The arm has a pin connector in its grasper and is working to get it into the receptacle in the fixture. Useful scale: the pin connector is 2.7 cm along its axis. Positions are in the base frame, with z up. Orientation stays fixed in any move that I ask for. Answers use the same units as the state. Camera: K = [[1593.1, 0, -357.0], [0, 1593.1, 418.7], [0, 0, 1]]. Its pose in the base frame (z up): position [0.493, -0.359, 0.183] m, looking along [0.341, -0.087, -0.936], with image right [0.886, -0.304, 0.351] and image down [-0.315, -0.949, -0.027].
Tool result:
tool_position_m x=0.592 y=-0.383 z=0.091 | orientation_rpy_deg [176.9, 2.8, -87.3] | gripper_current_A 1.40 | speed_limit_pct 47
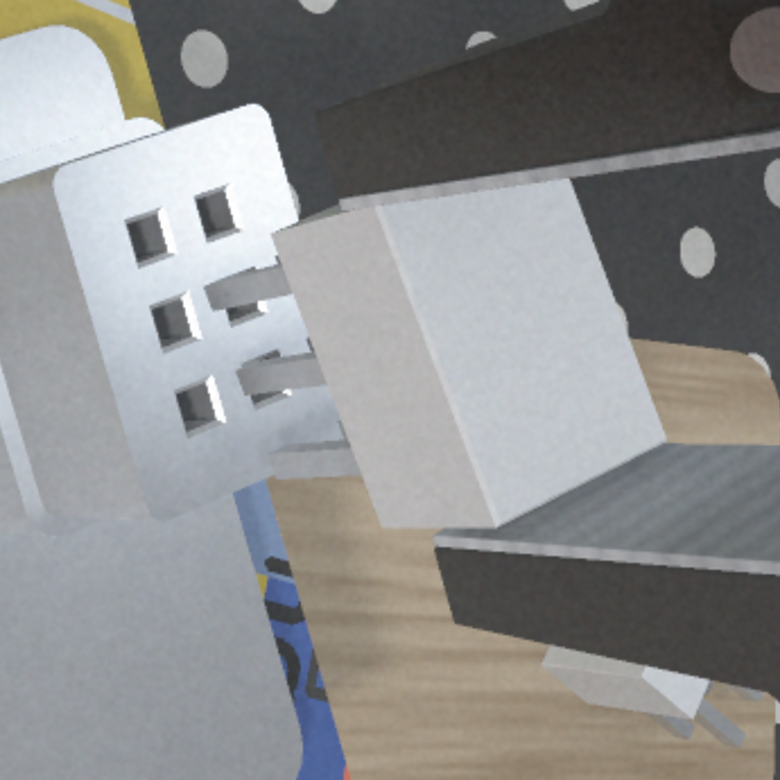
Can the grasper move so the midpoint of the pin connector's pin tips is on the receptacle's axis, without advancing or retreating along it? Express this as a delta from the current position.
x=-0.003 y=0.006 z=0.000
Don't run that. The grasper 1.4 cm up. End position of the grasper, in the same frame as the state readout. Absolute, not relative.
x=0.592 y=-0.383 z=0.105
